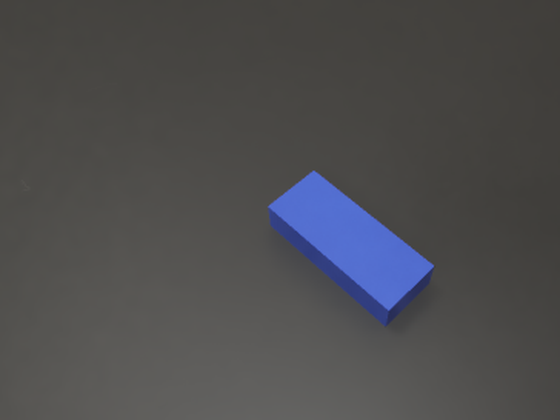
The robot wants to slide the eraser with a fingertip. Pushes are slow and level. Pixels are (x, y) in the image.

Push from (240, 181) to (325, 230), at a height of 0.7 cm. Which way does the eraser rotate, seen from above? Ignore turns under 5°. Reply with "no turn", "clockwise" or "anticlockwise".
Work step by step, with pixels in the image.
In the image, it goes mostly right.
The center of mass is at (348, 244).
The push's line passes through the center of mass.
Pushing right, through the center of mass, slides it with almost no turn.
Answer: no turn
